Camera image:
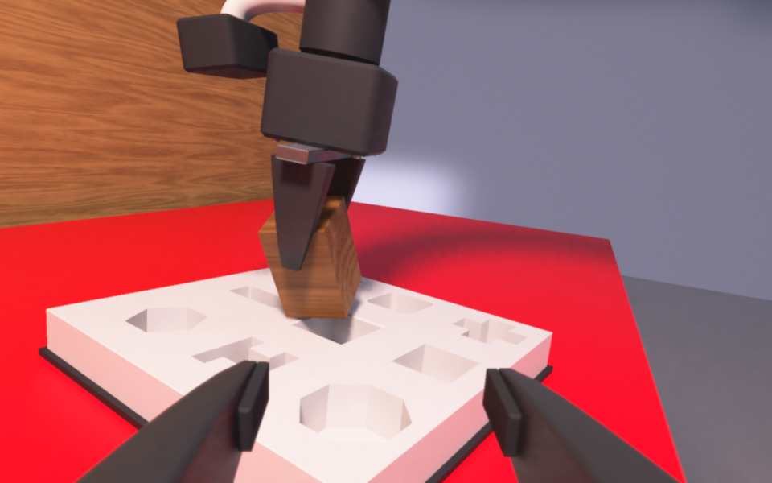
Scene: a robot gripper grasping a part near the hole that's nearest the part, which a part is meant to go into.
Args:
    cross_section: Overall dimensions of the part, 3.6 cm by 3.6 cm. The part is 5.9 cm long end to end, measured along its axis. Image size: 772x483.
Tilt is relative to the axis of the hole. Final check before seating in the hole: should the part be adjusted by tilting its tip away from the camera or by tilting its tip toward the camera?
It should be adjusted by tilting its tip 22° toward the camera.
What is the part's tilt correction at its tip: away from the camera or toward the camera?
The tip needs 22° toward the camera.
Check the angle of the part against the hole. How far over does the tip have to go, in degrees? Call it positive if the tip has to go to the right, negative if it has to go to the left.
-15°
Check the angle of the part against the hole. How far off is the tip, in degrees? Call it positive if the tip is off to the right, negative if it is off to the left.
+15°
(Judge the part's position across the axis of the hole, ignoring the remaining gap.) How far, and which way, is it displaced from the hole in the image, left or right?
8.2 mm left
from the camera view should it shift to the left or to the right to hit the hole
to the right
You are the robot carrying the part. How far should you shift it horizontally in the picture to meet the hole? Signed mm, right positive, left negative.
+8.2 mm
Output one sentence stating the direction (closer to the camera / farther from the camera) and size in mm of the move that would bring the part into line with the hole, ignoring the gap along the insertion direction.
Move it 14.4 mm closer to the camera.
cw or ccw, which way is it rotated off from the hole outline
ccw
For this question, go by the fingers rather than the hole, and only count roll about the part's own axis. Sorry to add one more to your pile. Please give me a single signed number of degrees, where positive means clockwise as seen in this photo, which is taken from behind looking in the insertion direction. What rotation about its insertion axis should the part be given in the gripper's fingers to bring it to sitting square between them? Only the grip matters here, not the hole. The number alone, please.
-3
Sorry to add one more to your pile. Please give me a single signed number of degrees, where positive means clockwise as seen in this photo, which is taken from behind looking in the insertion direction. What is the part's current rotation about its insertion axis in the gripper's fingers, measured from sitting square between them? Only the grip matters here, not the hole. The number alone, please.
3
